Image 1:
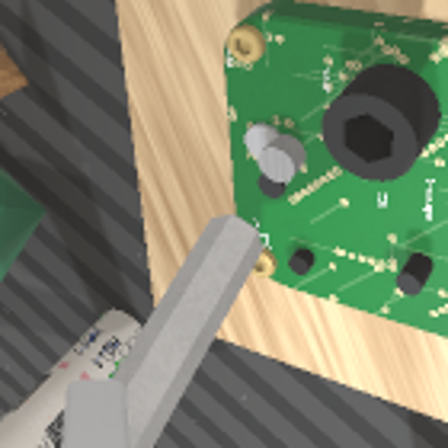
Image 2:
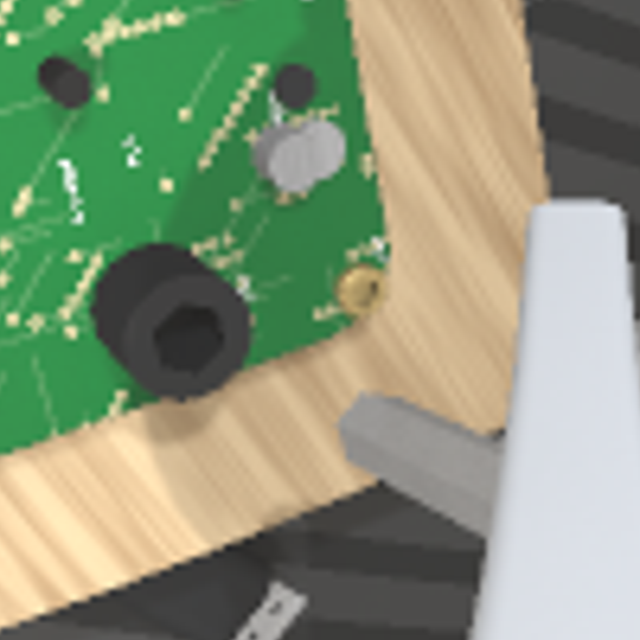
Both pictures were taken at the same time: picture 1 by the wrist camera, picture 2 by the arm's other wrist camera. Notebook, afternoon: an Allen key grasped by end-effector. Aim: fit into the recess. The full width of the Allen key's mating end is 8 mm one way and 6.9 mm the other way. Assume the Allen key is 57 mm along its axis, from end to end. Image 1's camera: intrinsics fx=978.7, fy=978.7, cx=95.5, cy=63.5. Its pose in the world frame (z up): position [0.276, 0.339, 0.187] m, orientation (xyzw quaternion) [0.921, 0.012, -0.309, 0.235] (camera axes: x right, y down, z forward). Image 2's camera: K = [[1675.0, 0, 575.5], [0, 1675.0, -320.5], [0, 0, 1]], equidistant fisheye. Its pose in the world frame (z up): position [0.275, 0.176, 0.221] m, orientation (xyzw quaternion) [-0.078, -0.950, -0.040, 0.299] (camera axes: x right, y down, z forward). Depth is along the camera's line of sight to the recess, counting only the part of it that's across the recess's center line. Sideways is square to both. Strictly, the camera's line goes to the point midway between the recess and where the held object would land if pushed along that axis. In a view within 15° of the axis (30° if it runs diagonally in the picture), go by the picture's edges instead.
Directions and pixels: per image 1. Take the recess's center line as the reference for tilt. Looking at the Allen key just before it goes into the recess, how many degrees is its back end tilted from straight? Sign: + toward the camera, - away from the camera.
-10°
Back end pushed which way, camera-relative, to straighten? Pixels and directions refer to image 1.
Toward the camera.
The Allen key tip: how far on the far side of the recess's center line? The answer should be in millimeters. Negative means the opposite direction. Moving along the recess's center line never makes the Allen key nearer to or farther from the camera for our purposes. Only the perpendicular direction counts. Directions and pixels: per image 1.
3
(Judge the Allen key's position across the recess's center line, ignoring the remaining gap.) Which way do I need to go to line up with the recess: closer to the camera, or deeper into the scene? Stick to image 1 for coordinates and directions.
Closer to the camera.
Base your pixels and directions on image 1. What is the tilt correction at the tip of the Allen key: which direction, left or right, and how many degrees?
Right, 8°
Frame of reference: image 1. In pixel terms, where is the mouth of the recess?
[367, 138]
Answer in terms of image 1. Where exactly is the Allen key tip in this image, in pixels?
[238, 231]
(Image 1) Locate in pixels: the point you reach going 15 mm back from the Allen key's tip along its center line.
[187, 318]
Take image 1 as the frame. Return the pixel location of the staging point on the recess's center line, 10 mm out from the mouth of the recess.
[341, 172]
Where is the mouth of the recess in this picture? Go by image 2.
[189, 338]
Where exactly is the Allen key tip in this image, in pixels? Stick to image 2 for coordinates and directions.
[372, 428]
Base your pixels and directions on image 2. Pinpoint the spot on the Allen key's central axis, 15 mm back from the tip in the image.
[443, 464]
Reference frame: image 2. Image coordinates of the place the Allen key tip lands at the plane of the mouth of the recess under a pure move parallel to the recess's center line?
[243, 321]
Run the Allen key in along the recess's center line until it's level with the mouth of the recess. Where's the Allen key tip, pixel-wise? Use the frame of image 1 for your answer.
[327, 128]
